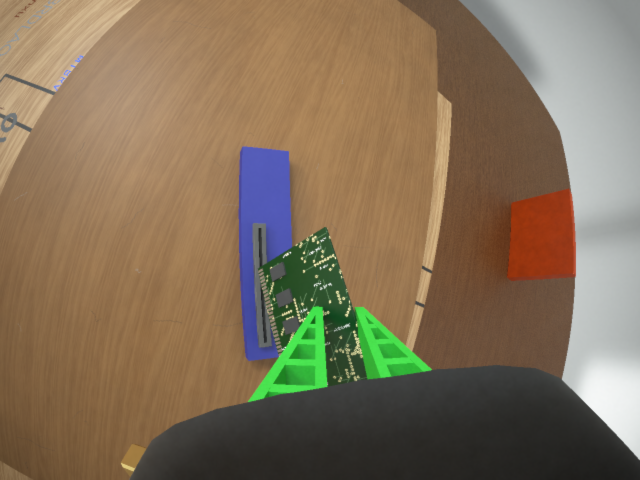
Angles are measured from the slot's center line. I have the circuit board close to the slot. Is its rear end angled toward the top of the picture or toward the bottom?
Top
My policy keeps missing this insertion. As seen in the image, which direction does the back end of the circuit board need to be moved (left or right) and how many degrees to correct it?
Left, 26 degrees
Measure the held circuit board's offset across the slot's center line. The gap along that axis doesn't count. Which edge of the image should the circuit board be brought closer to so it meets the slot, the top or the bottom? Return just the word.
top
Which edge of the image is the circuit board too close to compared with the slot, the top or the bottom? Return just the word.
bottom
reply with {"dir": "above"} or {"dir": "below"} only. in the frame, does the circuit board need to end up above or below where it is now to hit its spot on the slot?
{"dir": "above"}
